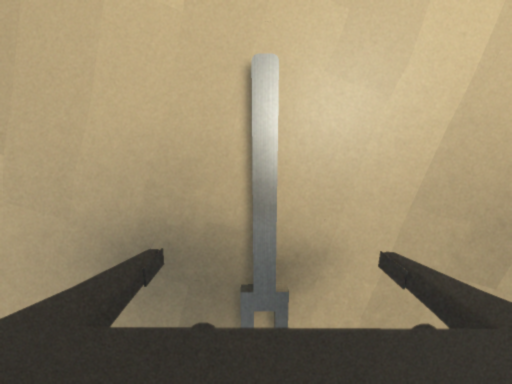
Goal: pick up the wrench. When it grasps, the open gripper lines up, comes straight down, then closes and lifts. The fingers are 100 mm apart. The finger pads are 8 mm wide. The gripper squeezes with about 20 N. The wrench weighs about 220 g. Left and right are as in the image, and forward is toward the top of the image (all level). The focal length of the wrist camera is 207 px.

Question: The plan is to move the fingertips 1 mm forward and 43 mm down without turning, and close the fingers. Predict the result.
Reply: It's held firmly, and lifts cleanly.

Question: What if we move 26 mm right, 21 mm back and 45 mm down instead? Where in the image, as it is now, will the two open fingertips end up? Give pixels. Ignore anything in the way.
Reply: (231, 251) and (373, 253)

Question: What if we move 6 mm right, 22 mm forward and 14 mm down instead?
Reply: (184, 202) and (378, 205)

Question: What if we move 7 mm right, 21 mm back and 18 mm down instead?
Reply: (191, 275) and (367, 276)

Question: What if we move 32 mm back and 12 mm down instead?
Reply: (178, 299) and (359, 301)
